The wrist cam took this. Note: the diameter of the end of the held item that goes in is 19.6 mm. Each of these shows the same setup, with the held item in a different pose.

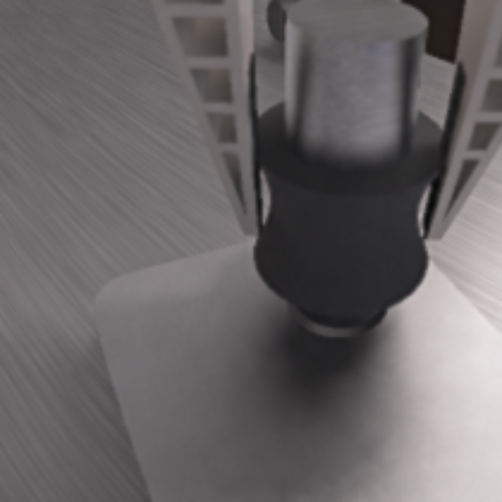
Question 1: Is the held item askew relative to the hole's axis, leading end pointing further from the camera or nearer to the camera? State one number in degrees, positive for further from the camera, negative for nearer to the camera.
0

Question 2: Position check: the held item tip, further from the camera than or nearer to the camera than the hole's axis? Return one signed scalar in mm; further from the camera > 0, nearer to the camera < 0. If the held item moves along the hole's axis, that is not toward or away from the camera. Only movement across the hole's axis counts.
0.0

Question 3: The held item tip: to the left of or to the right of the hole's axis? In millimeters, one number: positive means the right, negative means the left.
0.0

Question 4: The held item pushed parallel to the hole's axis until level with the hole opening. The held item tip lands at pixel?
(338, 298)

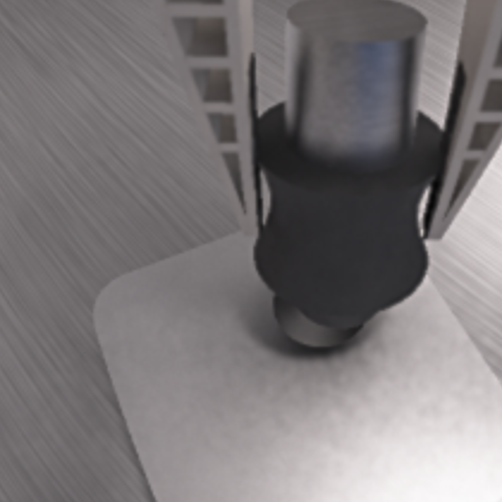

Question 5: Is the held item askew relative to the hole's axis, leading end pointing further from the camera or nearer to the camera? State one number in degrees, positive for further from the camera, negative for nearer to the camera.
-18

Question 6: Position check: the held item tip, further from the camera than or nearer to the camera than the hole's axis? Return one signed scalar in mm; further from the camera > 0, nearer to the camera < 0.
-1.9

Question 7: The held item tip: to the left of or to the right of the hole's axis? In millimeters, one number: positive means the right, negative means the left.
3.6

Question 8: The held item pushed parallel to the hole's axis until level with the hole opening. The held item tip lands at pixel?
(336, 310)

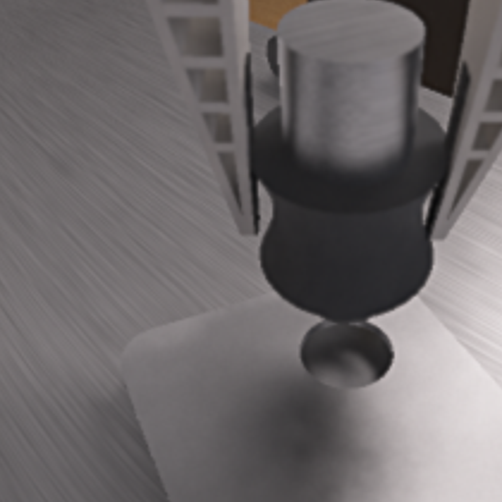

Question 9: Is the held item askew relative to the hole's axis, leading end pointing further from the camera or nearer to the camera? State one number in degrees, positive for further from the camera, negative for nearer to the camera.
6

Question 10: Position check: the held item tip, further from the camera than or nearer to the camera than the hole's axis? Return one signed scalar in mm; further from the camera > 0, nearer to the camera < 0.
2.2

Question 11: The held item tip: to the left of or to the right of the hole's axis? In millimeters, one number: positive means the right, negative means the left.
-1.4

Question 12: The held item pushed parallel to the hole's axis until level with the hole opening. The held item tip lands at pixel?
(341, 343)

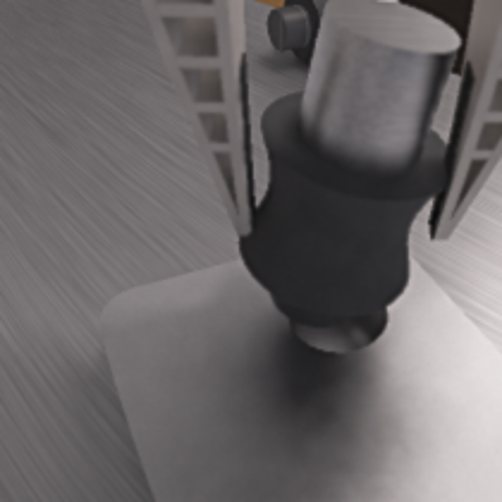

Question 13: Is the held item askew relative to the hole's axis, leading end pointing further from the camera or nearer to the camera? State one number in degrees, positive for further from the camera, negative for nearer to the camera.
-1

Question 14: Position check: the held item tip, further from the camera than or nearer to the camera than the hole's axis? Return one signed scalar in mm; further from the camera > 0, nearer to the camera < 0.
-0.3

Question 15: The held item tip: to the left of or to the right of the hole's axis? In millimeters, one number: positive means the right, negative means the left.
-5.7

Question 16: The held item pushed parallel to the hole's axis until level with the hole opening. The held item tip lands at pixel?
(312, 313)

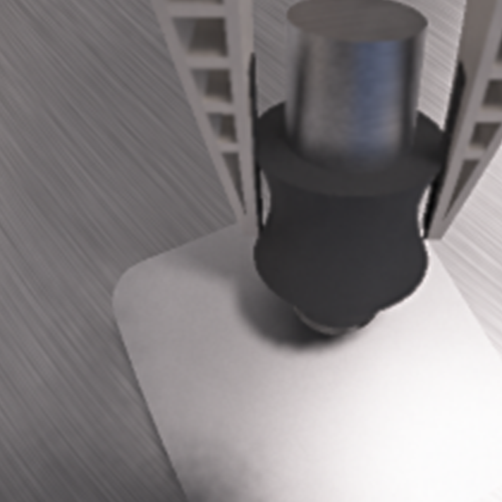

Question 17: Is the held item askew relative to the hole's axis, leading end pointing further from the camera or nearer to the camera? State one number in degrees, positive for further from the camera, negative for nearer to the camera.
-26

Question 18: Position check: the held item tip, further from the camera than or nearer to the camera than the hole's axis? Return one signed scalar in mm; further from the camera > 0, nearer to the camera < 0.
-4.8

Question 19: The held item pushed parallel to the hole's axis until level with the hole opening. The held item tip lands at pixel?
(336, 308)

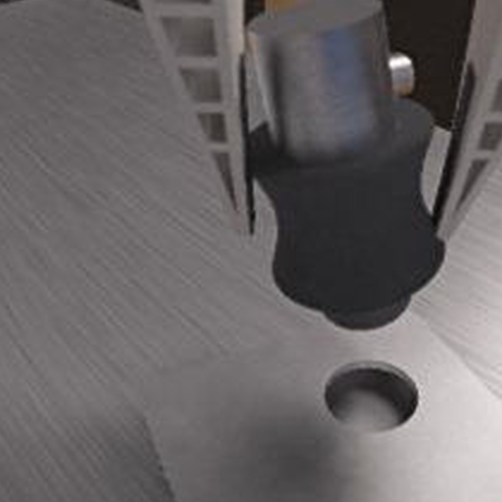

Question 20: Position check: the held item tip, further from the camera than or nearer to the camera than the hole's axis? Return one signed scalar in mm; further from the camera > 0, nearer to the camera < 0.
5.2

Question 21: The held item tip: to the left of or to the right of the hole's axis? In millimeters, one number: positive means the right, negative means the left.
-3.8

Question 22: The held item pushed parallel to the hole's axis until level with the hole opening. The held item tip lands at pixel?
(357, 376)

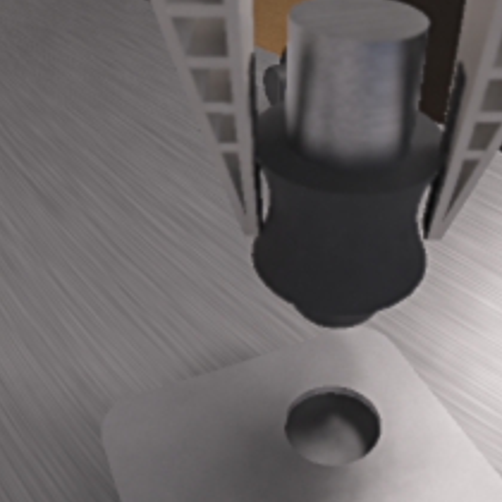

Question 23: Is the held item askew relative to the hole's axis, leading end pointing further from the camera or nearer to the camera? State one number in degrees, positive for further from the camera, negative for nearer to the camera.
0

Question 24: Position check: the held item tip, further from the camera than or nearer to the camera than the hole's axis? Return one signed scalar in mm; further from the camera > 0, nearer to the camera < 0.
15.3

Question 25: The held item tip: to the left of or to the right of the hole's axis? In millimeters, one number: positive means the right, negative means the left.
-1.5

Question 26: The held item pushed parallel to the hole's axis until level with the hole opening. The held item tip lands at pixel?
(330, 371)

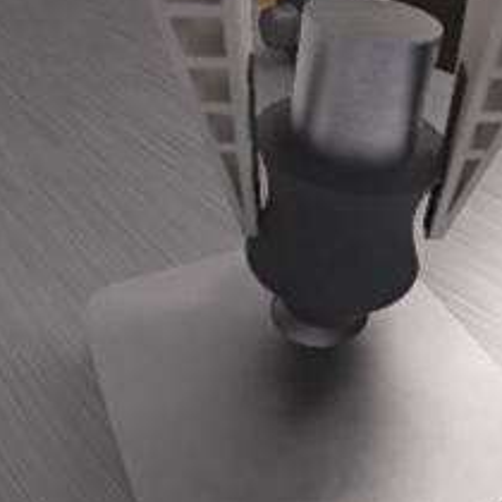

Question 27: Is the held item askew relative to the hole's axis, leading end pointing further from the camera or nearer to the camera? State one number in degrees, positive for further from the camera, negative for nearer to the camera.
-1

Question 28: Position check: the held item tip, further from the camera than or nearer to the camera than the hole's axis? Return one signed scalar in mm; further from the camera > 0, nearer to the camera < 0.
-1.5

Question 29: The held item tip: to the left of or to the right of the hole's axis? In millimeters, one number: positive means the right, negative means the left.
1.0

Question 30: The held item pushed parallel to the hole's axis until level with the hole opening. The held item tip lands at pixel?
(324, 313)
